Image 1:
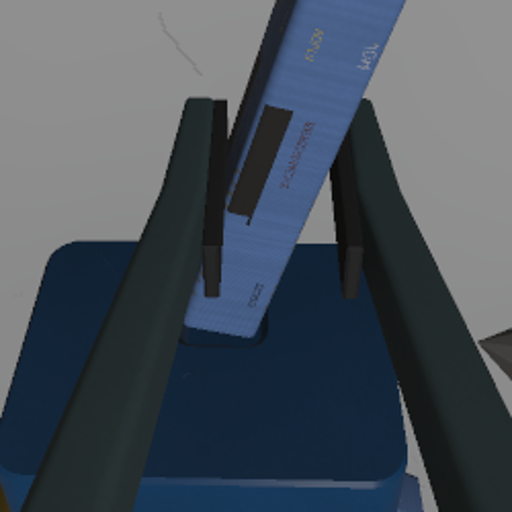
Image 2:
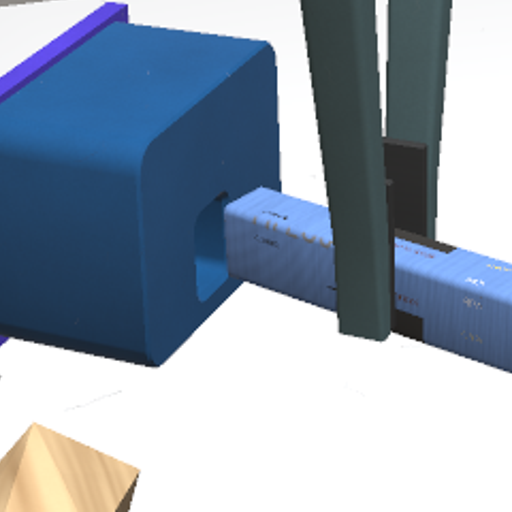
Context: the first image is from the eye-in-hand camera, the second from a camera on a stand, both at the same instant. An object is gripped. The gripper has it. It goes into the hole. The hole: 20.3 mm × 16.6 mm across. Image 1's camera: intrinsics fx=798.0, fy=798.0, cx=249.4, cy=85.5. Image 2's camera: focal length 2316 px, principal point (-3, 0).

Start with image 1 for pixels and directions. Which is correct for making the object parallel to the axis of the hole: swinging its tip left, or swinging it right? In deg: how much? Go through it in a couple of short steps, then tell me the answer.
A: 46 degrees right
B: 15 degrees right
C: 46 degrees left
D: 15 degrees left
Tip at (220, 294)
50 mm back along its center line: (294, 106)
If it were straight, that would be at (214, 94)
The difference has a component of 79.9 px right
At about 6.05 px/mm, that's 79.9 / 6.05 = 13.2 mm
Its tail end leans asin(13.2 / 50) = 15° that way, so its tip points left
Final answer: B
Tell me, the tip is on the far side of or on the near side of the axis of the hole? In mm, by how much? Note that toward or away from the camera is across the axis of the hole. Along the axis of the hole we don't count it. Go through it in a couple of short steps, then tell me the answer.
Image 1: tip at (220, 294), hole at (222, 300)
Image 2: tip at (245, 231), hole at (213, 246)
Let g be the gap along the axis, d the offset away from image 1's camera, and s the offset to the right in image 1
s ≈ -0.4 mm
In image 1 it looks 1.2 mm out along the axis: 0.63 g + 0.77 d = 1.2
In image 2 it looks 6.7 mm out along the axis: 0.92 g + 0.22 d - 0.34 s = 6.7
Solving: g = 8.4 mm, d = -5.3 mm
Final answer: Near side, 5.3 mm
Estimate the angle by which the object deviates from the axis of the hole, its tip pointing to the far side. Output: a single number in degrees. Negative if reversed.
2
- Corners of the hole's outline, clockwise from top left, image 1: (187, 263), (261, 265), (261, 341), (179, 340)
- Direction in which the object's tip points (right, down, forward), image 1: [-0.27, 0.77, 0.57]
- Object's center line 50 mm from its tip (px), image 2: (421, 288)
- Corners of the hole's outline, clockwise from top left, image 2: (196, 221), (226, 193), (230, 270), (200, 299)
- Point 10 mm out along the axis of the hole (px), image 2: (252, 253)
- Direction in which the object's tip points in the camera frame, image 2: [-0.70, -0.18, 0.70]
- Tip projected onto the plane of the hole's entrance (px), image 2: (212, 225)
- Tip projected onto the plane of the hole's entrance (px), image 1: (221, 321)
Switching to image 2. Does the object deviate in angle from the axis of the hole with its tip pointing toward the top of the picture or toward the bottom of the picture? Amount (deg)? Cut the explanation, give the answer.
Up, 7 degrees
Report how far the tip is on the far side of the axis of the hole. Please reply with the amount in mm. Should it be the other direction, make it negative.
-2.5
